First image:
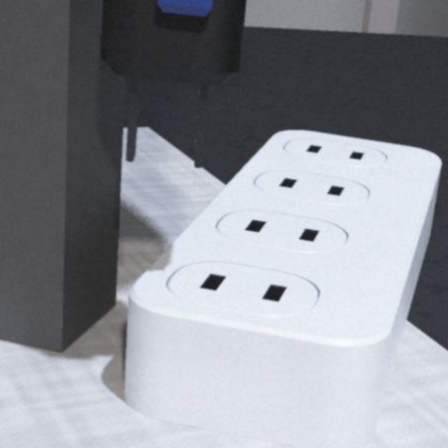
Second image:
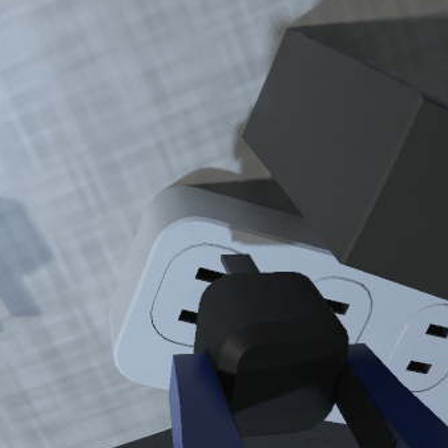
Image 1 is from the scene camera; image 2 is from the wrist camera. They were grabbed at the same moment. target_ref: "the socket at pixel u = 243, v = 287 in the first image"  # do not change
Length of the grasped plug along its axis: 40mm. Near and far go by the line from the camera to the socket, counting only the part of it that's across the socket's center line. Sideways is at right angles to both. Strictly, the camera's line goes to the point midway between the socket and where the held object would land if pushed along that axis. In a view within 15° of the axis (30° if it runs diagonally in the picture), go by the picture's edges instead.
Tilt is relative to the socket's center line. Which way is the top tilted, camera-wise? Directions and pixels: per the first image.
Away from the camera.
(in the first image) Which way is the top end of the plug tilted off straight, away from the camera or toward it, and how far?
Away from the camera, 3 degrees
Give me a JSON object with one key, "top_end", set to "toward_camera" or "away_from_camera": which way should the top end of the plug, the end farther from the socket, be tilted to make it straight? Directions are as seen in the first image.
{"top_end": "toward_camera"}
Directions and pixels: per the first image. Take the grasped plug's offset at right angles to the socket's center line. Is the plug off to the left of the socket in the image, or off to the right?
It's off to the left.
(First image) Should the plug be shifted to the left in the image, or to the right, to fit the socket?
It should be shifted to the right.
